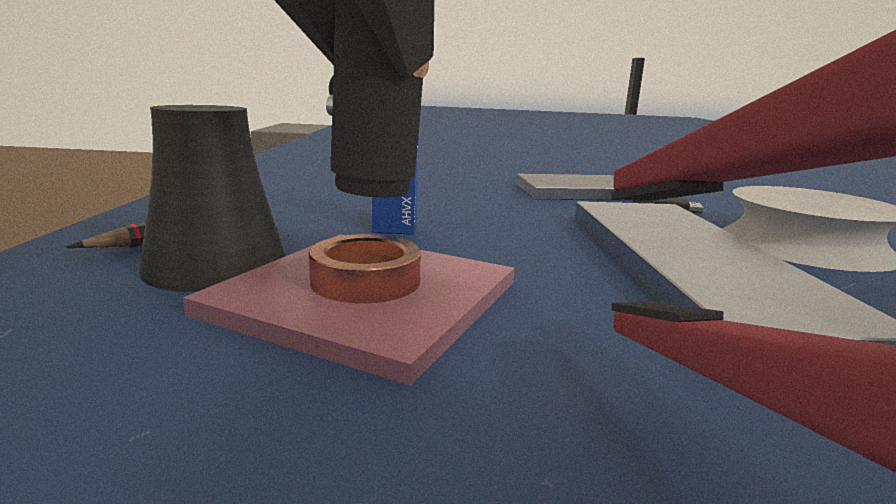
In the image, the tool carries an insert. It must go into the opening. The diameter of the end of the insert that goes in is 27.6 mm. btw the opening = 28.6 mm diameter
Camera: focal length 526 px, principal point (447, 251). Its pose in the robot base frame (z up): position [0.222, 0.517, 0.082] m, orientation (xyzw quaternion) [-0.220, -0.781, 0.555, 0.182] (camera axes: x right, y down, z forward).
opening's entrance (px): (365, 249)
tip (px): (372, 189)
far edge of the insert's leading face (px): (372, 182)
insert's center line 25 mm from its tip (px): (376, 121)
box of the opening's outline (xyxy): [326, 238, 403, 262]
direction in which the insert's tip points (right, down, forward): [-0.10, 0.95, 0.31]
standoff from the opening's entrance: 21 mm
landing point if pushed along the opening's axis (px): (372, 242)

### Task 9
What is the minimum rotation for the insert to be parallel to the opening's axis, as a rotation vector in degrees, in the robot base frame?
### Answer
[1, 3, 0]

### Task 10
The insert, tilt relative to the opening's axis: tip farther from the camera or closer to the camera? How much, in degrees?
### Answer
0°

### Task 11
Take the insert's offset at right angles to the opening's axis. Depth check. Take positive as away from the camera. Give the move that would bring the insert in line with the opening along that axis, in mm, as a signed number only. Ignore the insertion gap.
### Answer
-9

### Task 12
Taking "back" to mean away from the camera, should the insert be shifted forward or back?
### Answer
forward

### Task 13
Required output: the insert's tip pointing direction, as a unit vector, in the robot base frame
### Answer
[0.06, -0.02, -1.00]

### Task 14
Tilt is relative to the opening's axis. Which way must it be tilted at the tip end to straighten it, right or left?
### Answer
right

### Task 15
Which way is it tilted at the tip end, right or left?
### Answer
left

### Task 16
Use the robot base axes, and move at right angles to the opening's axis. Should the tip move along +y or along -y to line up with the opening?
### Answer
+y

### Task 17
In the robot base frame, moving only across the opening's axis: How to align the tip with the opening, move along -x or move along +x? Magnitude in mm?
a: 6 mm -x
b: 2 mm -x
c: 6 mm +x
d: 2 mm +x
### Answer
c
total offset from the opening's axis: 9 mm
